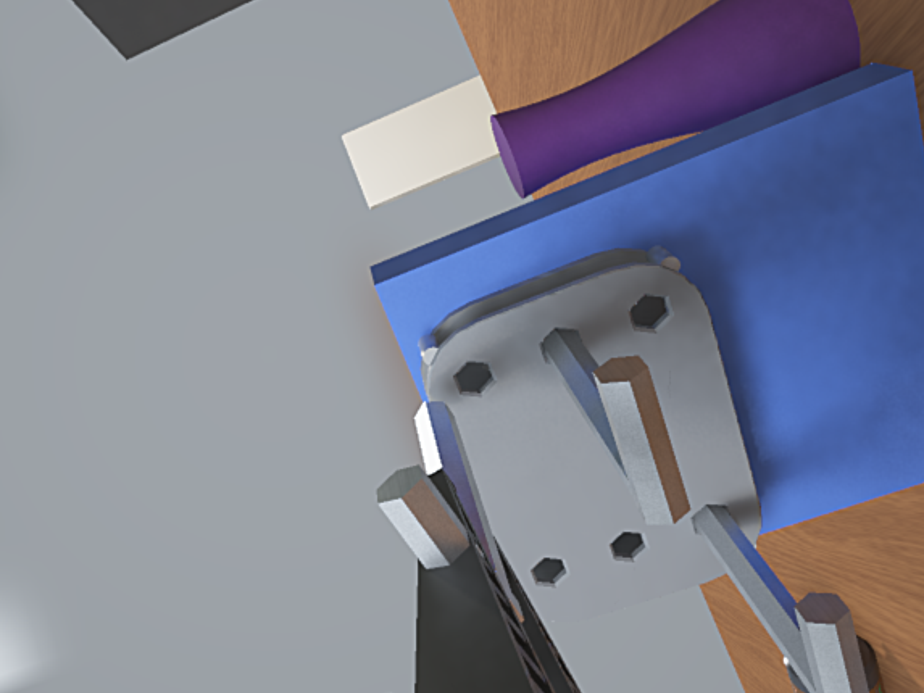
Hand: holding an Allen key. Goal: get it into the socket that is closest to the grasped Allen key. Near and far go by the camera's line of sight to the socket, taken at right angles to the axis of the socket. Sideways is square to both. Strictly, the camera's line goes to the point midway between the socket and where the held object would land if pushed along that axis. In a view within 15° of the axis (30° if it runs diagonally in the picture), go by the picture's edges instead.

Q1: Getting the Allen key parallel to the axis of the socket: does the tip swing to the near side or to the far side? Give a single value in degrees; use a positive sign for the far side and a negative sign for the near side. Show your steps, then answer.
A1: Tip at [434, 415]
30 mm back along its center line: [450, 473]
If it were straight, that would be at [454, 482]
The difference has a component of 9.7 px to the near side
At about 3.98 px/mm, that's 9.7 / 3.98 = 2.4 mm
Its tail end leans asin(2.4 / 30) = 5° that way, so its tip points to the far side
=> -5
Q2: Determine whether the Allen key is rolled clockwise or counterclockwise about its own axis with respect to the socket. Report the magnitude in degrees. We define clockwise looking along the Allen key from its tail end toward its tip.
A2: 12 degrees counterclockwise
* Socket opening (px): [475, 378]
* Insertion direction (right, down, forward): [0.02, -0.41, 0.91]
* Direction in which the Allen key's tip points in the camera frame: [0.06, -0.35, 0.94]
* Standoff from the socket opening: 10.1 mm
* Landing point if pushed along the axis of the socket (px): [428, 396]
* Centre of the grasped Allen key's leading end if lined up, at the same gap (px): [483, 397]
